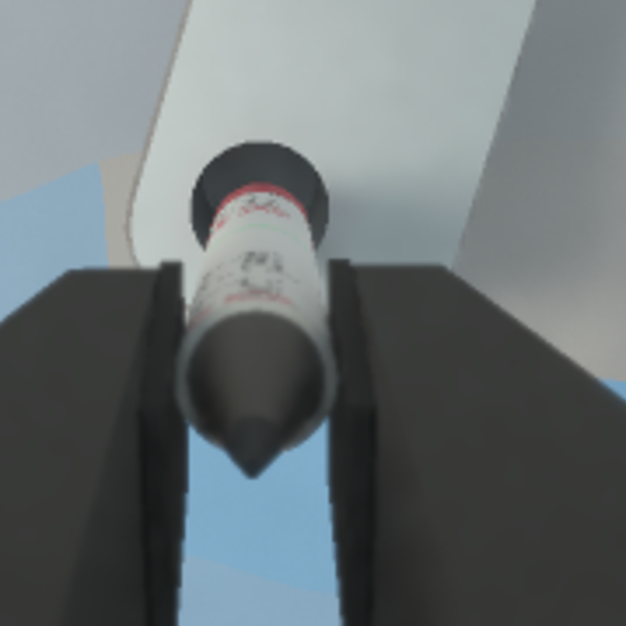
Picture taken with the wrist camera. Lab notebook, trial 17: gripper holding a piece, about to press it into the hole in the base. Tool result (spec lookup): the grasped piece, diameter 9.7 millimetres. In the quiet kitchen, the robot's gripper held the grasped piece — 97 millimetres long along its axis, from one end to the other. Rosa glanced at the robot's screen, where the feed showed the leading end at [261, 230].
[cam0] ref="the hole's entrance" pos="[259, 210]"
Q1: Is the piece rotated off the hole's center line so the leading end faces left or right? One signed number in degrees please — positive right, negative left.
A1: 0
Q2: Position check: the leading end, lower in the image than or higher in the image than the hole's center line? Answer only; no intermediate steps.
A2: Lower
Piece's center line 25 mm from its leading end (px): [259, 263]
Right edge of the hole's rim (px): [329, 211]
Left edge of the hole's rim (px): [190, 209]
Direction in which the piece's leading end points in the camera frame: [0.05, -0.26, 0.97]
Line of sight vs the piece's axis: 7°
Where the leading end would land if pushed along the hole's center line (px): [261, 227]
